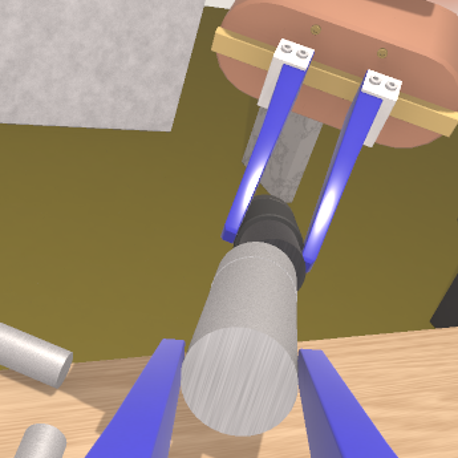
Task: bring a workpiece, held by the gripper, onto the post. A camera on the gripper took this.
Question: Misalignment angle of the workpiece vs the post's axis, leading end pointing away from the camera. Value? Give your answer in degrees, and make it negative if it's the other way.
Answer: 1
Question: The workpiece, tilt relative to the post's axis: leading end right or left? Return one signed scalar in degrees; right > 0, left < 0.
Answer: 4
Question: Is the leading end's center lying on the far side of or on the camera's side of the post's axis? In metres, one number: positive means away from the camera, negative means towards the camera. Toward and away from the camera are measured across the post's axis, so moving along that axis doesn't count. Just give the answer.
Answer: 0.0024
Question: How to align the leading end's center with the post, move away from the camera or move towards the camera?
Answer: Towards
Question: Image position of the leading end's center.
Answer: [256, 280]
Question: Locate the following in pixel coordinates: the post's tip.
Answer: [272, 270]
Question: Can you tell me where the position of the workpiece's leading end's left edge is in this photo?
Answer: [216, 284]
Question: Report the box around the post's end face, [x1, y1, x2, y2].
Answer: [239, 238, 305, 302]
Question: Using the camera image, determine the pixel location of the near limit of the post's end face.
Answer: [268, 238]
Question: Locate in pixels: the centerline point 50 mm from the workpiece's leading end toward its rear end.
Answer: [247, 327]
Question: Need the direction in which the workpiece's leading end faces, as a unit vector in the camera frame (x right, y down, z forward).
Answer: [0.19, -0.24, 0.95]
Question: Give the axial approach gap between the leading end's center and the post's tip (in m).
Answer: 0.0011 m
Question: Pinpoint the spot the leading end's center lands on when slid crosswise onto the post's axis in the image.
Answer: [272, 271]
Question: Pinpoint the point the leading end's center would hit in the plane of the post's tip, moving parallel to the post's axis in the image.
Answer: [255, 279]
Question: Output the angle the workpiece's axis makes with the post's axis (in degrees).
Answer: 4°
